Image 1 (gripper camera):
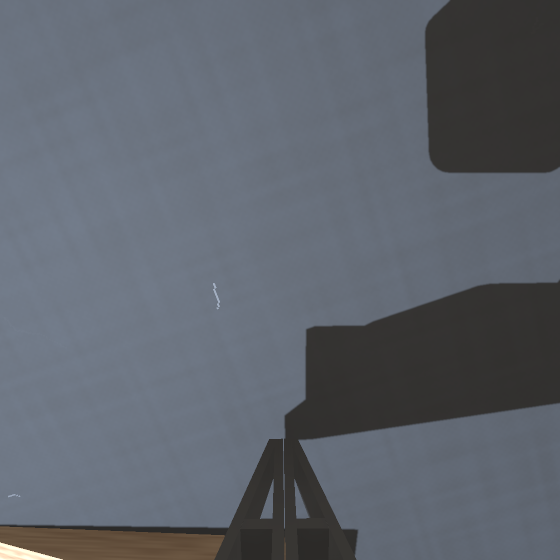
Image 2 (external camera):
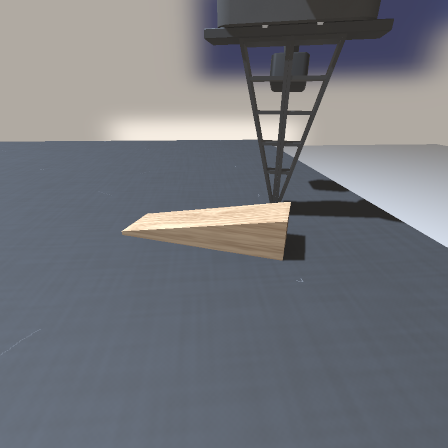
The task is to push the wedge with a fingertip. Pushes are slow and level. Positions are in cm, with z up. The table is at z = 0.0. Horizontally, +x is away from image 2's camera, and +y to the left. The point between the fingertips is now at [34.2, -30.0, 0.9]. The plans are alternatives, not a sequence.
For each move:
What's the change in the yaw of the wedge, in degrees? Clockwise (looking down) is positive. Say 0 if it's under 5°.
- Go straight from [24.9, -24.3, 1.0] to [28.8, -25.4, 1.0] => 0
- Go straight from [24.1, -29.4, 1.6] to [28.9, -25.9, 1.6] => -8
